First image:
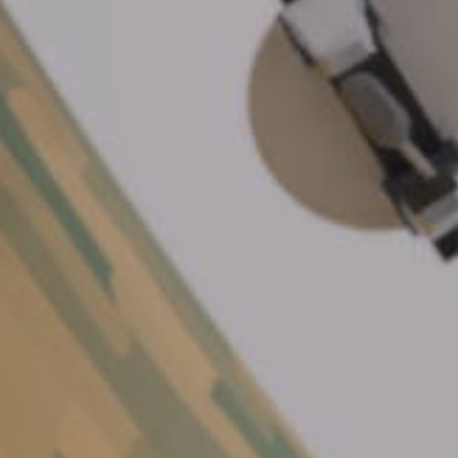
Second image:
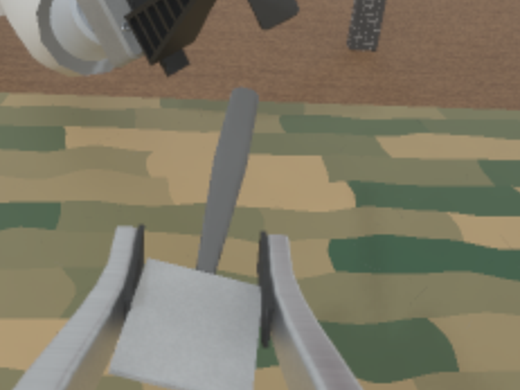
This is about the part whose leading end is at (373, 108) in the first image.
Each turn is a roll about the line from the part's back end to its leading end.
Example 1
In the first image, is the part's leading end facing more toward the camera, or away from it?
toward

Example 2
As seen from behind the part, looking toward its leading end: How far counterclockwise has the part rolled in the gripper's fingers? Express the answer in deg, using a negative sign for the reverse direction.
-9

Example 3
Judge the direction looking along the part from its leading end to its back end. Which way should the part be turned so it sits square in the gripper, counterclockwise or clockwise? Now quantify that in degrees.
clockwise, 9 deg

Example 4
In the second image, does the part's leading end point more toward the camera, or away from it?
away

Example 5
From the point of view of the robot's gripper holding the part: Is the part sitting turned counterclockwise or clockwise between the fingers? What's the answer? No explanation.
clockwise

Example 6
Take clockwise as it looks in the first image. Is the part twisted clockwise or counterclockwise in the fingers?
counterclockwise
